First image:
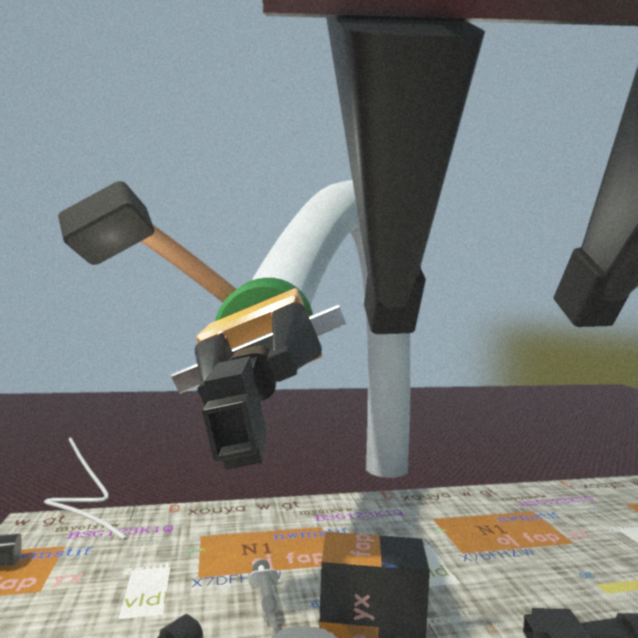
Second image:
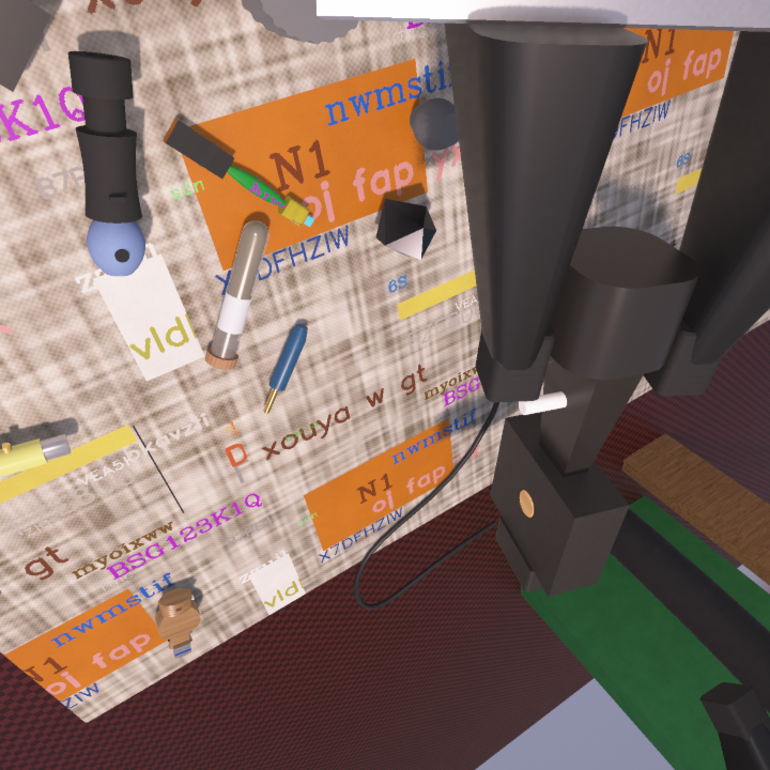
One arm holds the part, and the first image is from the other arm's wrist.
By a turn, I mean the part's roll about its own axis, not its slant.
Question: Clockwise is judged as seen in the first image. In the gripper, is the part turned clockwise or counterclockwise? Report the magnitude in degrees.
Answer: 11 degrees clockwise
